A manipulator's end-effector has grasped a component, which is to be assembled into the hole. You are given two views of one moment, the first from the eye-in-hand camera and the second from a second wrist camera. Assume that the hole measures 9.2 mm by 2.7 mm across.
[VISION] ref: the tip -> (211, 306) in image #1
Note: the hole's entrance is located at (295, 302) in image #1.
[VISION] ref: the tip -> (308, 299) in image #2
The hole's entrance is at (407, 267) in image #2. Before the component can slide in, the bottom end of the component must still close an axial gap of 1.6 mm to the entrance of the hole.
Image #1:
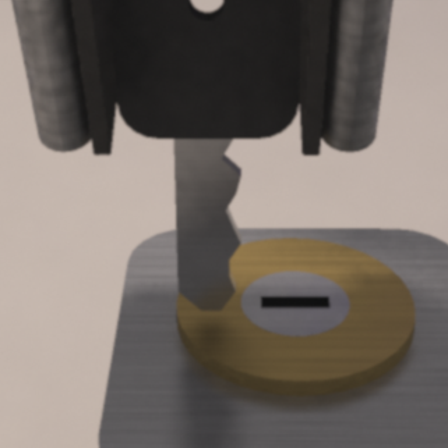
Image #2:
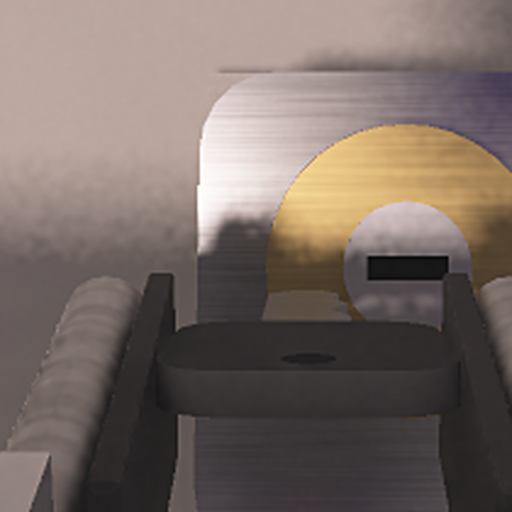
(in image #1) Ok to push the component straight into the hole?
Not yet. Move the component 11 mm to the right and 3 mm away from the viewer. Then slide it straight in.
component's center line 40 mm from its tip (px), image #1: (207, 23)
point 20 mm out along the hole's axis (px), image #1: (297, 171)
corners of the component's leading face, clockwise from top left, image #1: (201, 301), (221, 301), (221, 310), (201, 310)
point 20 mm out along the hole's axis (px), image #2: (427, 290)
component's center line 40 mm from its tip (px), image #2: (308, 372)
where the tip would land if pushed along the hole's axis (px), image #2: (308, 297)
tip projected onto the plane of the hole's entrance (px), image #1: (211, 316)
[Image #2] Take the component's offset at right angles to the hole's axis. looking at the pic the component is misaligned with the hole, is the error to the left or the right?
to the left
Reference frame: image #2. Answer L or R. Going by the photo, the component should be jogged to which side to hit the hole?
R
